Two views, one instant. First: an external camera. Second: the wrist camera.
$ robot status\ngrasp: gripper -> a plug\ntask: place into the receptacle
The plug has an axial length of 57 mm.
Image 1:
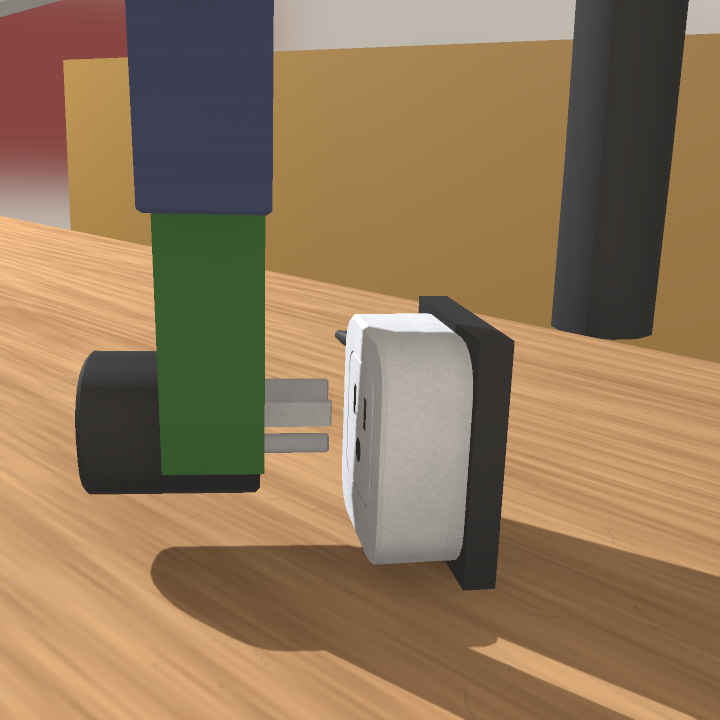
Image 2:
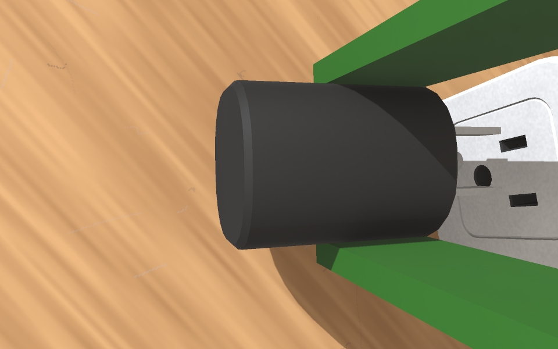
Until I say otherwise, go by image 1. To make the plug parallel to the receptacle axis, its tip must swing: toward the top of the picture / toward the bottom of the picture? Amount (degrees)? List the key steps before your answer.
Tip at x=329, y=421
50 mm back along its center line: x=119, y=422
If it were straight, that would be at x=117, y=426
The difference has a component of 4.9 px toward the top of the picture
At about 4.25 px/mm, that's 4.9 / 4.25 = 1.2 mm
Its tail end leans asin(1.2 / 50) = 1° that way, so its tip points toward the bottom of the picture
=> 1 degree up
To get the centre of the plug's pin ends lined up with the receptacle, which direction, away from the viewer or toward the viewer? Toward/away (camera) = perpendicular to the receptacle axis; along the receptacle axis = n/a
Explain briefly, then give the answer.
Image 1: tip at x=329, y=421, receptacle at x=358, y=426
Image 2: tip at x=475, y=161, receptacle at x=500, y=174
Let g be the gap along the axis, d the offset away from image 1's camera, and s the offset downward in image 1
s ≈ -1.5 mm
In image 1 it looks 7.2 mm out along the axis: 0.98 g + 0.19 d = 7.2
In image 2 it looks -3.8 mm across the axis (down is positive): -0.95 d + 0.33 s = -3.8
Solving: g = 6.7 mm, d = 3.5 mm
=> toward
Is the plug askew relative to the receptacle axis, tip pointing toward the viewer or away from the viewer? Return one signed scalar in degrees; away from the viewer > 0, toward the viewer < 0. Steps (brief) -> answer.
If it were straight, the plug would be seen about 81° from end-on
It's seen about 86° from end-on
Its tail end leans 86 - 81 = 5° away from the viewer, so its tip points toward the viewer
=> -5
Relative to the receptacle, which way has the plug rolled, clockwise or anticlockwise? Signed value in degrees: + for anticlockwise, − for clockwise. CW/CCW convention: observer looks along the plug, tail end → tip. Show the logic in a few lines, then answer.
Across its tip, its midline runs from x=328, y=451 to x=330, y=390
Matched to the receptacle, that would run from x=328, y=452 to x=329, y=388
So it's rolled about 7° clockwise
=> -7
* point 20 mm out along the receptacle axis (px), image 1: x=276, y=428
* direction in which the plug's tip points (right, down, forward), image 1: [0.99, 0.00, 0.11]
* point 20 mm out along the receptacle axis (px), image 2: x=427, y=184
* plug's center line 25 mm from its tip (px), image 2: x=377, y=162
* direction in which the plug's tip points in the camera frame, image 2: [0.96, -0.02, 0.29]
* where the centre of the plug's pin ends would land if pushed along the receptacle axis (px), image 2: x=498, y=158
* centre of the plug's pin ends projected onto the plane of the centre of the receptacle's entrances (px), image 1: x=356, y=420
